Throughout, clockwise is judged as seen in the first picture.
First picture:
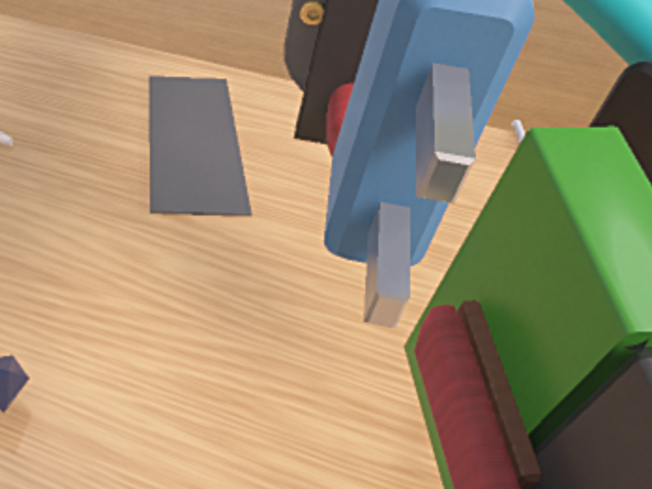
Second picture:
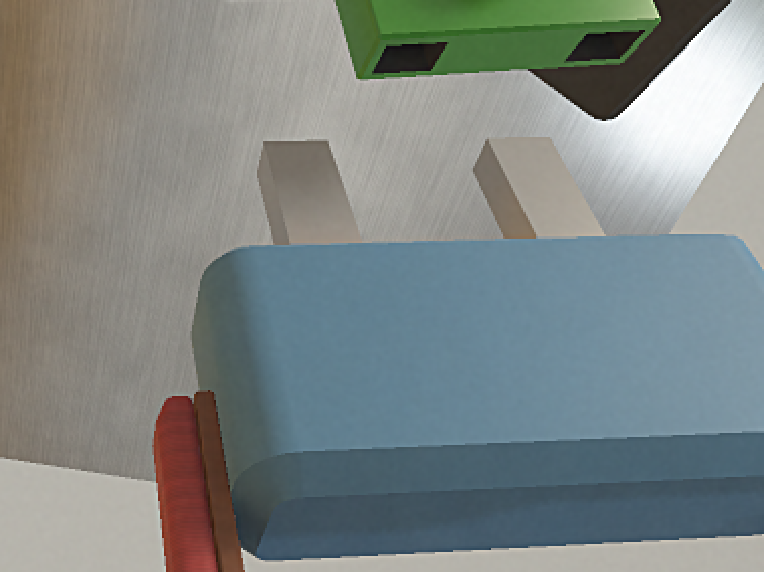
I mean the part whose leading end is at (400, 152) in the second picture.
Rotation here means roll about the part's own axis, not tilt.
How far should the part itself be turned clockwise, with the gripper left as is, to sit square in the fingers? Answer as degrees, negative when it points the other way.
0

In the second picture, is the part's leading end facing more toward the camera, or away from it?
away

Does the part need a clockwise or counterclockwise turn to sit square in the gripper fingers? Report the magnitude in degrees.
0°
